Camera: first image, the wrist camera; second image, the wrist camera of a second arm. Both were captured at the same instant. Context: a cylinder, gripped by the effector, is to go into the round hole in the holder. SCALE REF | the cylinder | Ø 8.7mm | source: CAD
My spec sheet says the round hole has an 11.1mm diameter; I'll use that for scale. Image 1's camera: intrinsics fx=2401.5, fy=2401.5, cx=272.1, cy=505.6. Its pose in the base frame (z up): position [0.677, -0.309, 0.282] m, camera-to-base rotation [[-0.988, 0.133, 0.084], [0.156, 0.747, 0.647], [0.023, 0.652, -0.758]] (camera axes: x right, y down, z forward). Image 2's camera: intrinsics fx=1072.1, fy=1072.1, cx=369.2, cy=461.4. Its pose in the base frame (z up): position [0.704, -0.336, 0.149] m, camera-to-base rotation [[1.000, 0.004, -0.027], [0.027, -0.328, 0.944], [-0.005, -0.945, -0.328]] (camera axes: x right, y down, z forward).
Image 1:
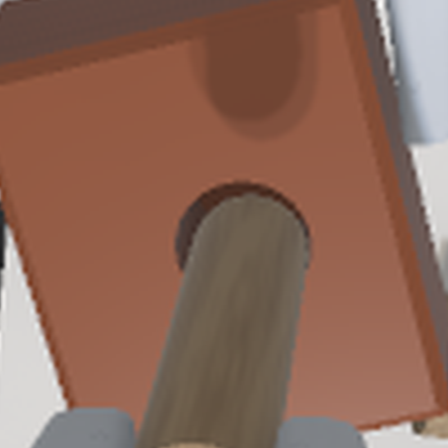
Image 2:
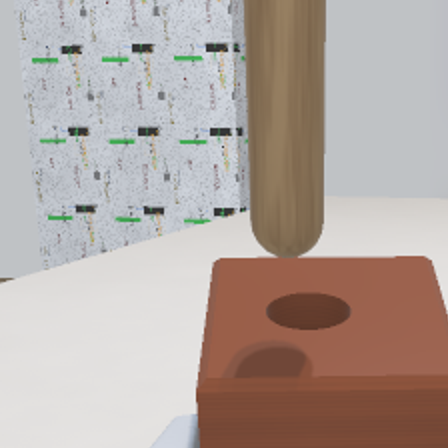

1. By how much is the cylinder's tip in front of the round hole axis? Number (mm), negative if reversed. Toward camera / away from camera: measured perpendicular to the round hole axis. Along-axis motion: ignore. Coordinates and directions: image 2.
4.1
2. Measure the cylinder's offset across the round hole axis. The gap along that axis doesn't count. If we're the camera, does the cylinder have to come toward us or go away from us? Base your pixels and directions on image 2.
away from us
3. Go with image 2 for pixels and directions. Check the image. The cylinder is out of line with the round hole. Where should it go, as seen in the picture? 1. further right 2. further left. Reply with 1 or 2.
1
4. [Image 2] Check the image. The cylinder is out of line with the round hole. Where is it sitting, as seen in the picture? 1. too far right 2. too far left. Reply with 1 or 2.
2
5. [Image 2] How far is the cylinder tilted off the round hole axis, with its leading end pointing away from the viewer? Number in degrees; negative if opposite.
1
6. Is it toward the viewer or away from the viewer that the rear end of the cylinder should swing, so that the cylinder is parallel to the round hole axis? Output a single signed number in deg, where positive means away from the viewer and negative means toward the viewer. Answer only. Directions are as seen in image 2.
1
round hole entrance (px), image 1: (243, 247)
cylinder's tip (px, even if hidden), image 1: (254, 235)
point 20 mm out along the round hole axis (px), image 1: (227, 343)
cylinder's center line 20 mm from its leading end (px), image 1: (233, 331)
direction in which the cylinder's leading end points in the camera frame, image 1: [0.06, -0.43, 0.90]
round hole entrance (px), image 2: (308, 310)
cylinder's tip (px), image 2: (287, 254)
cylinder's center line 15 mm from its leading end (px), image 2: (286, 130)
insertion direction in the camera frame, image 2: [-0.02, 0.83, 0.55]
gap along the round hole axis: 9.5 mm
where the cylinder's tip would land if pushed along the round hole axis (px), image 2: (289, 324)
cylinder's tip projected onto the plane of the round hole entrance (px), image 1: (260, 193)
